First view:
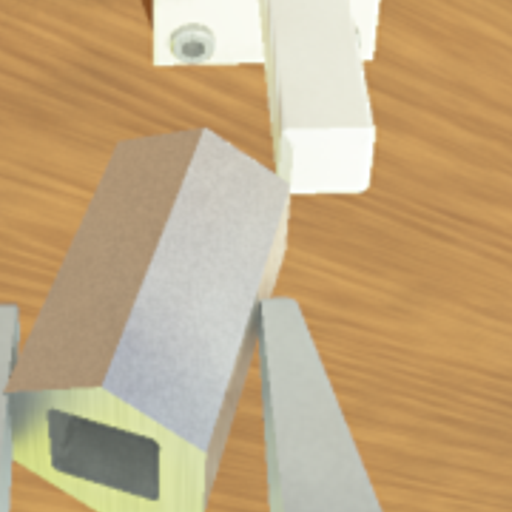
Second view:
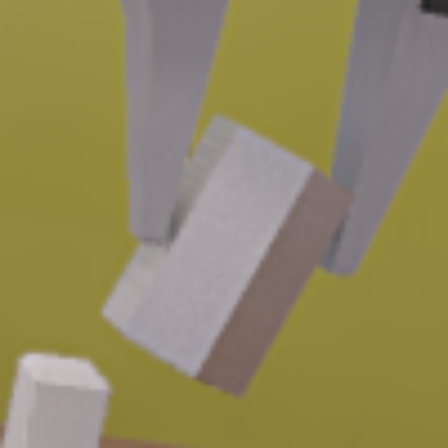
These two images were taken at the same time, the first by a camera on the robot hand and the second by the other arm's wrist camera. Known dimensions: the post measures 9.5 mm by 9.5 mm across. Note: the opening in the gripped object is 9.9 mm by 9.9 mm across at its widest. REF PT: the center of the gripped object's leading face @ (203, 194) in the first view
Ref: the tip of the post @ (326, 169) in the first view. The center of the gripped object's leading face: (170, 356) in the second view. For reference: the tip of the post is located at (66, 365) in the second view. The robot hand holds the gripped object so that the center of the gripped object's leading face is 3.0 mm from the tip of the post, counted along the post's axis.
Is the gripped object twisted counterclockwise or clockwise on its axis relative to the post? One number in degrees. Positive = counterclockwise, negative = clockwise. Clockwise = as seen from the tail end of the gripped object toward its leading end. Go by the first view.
-1

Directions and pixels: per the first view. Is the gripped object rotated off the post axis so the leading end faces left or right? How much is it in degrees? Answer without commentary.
right, 19°

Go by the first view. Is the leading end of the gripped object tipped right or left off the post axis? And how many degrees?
right, 19°
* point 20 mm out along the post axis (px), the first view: (351, 340)
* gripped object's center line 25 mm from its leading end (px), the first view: (119, 414)
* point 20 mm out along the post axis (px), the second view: (99, 206)
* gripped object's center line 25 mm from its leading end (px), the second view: (269, 180)
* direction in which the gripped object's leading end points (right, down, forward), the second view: [-0.50, 0.87, -0.05]
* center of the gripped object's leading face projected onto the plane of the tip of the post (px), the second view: (165, 379)
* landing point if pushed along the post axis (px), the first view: (202, 170)
